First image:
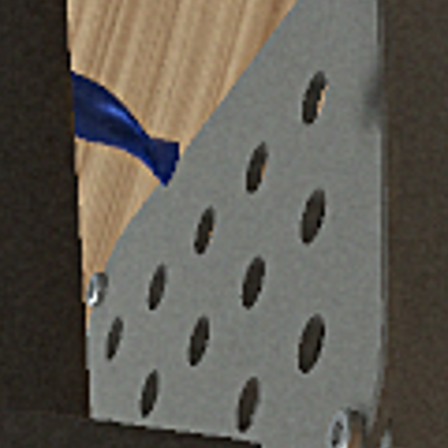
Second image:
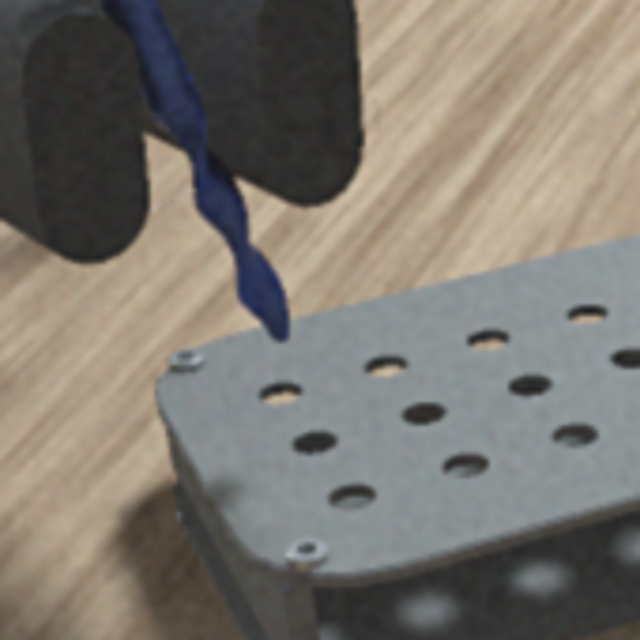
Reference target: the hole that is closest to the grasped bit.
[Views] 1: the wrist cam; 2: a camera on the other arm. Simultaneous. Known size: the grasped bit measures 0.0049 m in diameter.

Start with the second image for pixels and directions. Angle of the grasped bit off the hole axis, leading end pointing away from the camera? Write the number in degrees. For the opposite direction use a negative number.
+13
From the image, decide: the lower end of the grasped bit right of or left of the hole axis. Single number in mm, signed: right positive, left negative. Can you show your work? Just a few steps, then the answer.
Leading end at (277,329), hole at (314,442)
Gap along the axis ≈ 14.3 mm
Pushed straight in, it lands at (295,447)
Its miss has a component of 20.1 px left
Scale that way ≈ 9.32 px/mm
Offset = 20.1 / 9.32 = 2.2 mm
Final answer: -2.2
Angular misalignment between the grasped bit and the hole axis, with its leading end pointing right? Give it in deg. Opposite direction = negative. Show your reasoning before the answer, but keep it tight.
Leading end at (277,329)
30 mm back along its center line: (174,103)
If it were straight, that would be at (237,57)
The difference has a component of 67.8 px left
At about 10.49 px/mm, that's 67.8 / 10.49 = 6.5 mm
Its rear end leans asin(6.5 / 30) = 13° that way, so its leading end points right
Final answer: +13
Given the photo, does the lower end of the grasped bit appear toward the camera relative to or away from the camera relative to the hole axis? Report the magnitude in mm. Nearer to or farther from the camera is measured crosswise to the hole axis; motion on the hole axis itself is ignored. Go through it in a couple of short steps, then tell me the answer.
The second image: leading end at (277,329), hole at (314,442)
The first image: leading end at (170,164), hole at (312,216)
Let g be the gap along the axis, d the offset away from the second image's camera, and s the offset to the right in the second image
s ≈ -2.2 mm
In the second image it looks 12.2 mm out along the axis: 0.87 g + 0.5 d = 12.2
In the first image it looks -1.2 mm across the axis (down is positive): 0.93 d + 0.36 s = -1.2
Solving: g = 14.3 mm, d = -0.4 mm
Final answer: 0.4 mm toward
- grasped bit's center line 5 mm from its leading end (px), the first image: (124,134)
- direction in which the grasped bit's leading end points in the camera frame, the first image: [0.81, 0.54, 0.22]
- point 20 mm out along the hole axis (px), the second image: (290,276)
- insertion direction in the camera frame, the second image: [0.06, 0.86, 0.51]
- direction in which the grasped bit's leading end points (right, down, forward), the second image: [0.24, 0.68, 0.70]
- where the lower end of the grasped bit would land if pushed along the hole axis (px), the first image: (324,204)
